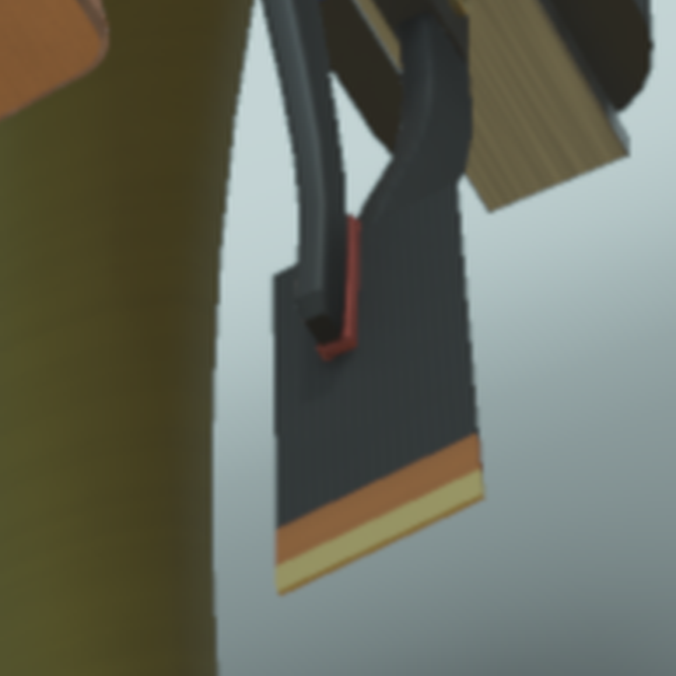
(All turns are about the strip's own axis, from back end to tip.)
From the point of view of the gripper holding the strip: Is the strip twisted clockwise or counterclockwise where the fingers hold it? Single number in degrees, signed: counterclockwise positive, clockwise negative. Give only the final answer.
-3

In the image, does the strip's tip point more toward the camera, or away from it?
Toward

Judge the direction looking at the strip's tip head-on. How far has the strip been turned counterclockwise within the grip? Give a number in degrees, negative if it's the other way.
3
